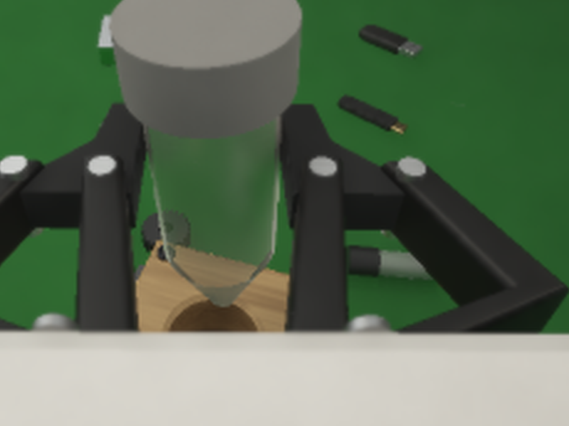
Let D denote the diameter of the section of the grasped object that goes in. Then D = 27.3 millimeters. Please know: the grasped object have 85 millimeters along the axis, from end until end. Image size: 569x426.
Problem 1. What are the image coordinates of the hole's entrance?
(213, 337)

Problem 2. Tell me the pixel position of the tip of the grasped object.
(223, 295)

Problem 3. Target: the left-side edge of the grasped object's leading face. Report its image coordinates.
(210, 295)

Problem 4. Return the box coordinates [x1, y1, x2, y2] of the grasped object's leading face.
[210, 285, 235, 306]

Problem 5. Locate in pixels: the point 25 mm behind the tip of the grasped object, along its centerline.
(219, 237)

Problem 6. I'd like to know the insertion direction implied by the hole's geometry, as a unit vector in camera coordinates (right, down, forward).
[-0.01, 0.76, 0.65]

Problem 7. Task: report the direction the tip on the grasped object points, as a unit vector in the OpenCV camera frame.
[0.05, 0.76, 0.65]

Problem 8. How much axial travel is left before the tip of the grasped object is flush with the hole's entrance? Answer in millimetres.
23 mm

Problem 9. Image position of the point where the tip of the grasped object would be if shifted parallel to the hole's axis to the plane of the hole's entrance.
(221, 338)

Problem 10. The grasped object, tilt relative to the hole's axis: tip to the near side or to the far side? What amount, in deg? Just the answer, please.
0°

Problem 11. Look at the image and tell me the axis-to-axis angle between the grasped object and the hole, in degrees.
3
